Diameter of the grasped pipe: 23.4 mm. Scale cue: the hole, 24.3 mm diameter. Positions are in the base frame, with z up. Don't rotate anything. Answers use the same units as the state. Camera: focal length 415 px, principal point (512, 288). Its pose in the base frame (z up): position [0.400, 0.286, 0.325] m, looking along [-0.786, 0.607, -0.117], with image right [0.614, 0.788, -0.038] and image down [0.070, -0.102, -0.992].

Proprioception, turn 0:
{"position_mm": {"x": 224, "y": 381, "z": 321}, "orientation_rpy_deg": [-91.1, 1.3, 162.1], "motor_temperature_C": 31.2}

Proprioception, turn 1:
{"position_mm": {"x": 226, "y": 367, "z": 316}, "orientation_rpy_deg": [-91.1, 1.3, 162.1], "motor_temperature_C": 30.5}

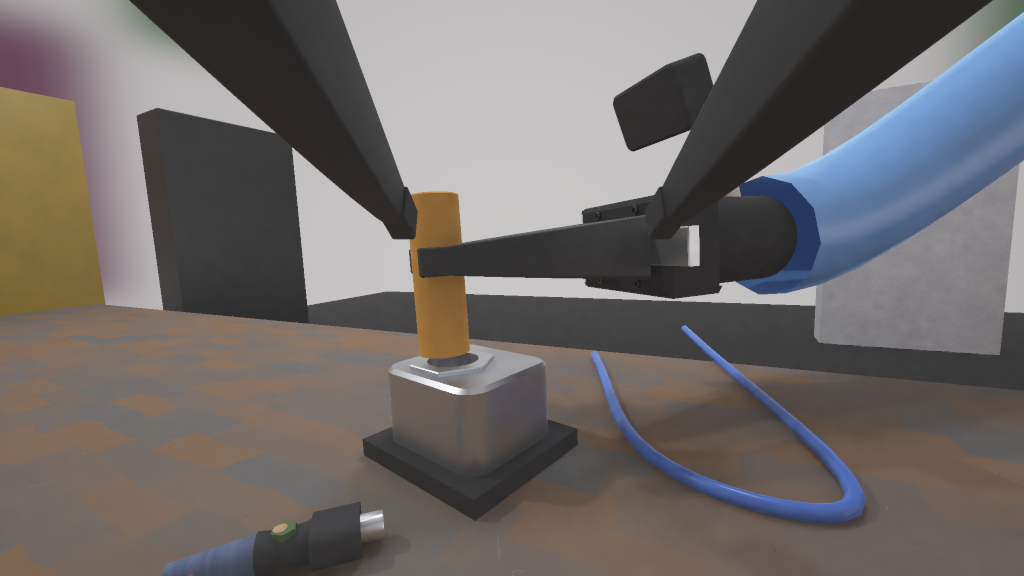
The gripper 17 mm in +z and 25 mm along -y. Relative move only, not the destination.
{"x": 0, "y": -25, "z": 17}
